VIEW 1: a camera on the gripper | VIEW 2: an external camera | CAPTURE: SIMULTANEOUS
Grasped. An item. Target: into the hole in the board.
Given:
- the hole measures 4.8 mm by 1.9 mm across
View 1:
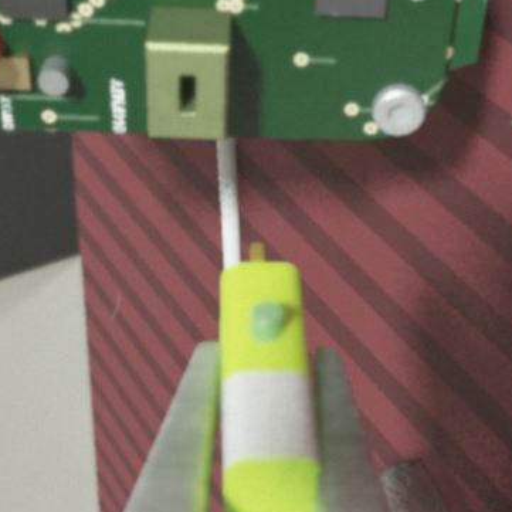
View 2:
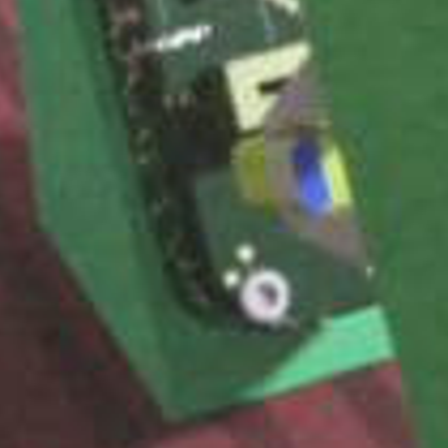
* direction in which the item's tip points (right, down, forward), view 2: [-0.30, 0.06, 0.95]

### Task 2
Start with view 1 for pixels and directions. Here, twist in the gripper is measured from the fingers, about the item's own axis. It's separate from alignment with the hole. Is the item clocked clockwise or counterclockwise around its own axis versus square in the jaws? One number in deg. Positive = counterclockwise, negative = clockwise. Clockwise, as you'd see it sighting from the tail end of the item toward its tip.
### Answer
0
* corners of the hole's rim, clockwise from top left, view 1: (178, 74), (196, 75), (196, 114), (178, 114)
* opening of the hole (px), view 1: (187, 95)
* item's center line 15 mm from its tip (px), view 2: (308, 161)
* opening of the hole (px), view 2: (276, 85)

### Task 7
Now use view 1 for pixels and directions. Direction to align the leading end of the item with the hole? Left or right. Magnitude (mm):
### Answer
8.1 mm left

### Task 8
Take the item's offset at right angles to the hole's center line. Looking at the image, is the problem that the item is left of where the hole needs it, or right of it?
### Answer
It's right of it.

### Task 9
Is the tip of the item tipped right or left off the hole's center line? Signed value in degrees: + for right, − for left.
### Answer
-3

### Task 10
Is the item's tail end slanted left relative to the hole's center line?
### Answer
no
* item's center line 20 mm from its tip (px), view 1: (264, 409)
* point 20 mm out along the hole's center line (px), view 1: (175, 204)
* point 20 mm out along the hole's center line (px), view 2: (328, 73)

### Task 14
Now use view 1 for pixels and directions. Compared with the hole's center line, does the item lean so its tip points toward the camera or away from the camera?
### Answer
toward

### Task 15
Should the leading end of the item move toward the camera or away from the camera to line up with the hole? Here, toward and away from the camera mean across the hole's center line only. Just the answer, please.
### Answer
toward

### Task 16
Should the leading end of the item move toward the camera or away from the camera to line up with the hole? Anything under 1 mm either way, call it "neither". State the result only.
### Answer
toward
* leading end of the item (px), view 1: (256, 258)
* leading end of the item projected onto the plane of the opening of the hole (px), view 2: (227, 167)
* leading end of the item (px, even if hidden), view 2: (269, 161)
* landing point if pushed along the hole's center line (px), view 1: (257, 163)

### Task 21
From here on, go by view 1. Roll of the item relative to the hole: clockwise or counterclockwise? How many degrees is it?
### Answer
0°

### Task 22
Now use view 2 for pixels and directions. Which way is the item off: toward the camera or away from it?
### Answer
Toward the camera, 7.9 mm.
